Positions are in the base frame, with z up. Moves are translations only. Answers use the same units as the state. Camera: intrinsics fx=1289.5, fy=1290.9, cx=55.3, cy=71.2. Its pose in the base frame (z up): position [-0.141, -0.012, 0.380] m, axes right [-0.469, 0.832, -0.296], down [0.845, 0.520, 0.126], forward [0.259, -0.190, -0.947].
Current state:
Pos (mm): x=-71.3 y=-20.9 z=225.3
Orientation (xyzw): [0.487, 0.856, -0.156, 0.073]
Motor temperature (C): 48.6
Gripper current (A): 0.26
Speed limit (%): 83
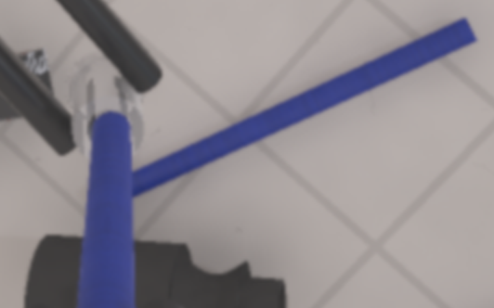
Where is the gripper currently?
x=-71.3 y=-20.9 z=225.3
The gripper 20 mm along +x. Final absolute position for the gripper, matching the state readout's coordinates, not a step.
x=-51.3 y=-20.9 z=225.3
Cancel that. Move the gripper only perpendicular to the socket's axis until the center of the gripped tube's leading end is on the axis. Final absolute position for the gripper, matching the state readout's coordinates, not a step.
x=-68.6 y=-19.9 z=225.0
